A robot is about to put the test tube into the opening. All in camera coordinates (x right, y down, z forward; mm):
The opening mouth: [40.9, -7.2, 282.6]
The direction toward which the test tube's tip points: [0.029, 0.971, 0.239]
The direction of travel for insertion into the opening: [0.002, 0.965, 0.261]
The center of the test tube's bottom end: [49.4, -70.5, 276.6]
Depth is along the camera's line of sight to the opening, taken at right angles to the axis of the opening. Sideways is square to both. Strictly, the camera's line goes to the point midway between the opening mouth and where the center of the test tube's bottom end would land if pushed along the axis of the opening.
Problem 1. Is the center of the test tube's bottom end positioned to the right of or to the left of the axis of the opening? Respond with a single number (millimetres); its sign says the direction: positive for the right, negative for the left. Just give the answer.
+6.8

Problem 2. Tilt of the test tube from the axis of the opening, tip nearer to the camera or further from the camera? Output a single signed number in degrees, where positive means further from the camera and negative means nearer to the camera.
-1

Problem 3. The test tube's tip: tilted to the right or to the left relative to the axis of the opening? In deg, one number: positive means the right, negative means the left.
+2

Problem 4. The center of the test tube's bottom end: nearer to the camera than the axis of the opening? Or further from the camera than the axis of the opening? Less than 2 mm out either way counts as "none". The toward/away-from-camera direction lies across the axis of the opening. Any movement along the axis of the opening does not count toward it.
further
